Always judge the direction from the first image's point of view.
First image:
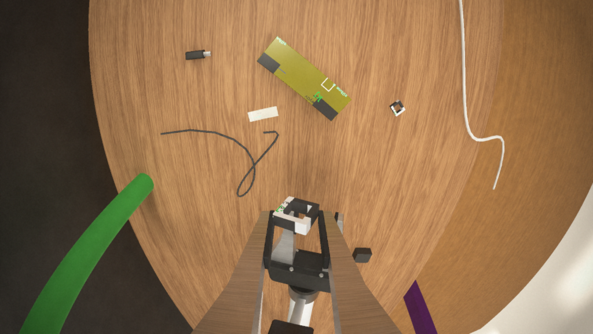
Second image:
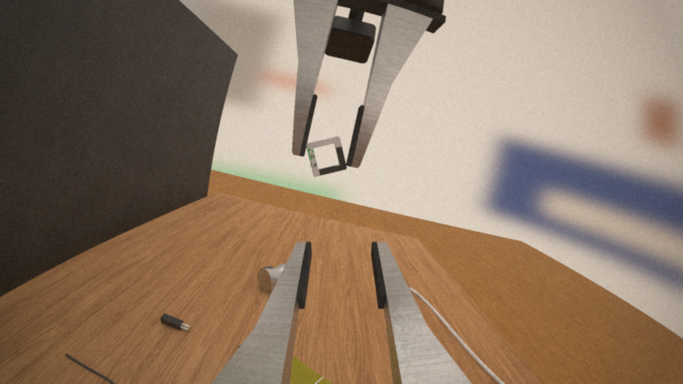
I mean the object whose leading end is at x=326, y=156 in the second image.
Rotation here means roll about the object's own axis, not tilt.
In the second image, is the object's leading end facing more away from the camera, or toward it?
toward

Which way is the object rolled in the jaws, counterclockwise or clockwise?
clockwise

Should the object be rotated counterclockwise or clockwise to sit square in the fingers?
counterclockwise
